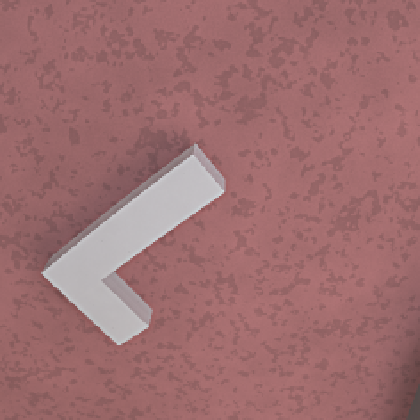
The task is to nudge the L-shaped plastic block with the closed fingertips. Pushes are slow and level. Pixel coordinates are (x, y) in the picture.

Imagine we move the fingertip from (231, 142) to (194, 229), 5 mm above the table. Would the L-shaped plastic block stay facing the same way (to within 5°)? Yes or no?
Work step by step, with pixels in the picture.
In the picture, it goes mostly down.
The center of mass is at (123, 249).
The push's line passes right of the center of mass.
Pushing down, right of the center of mass, turns it clockwise.
Answer: No
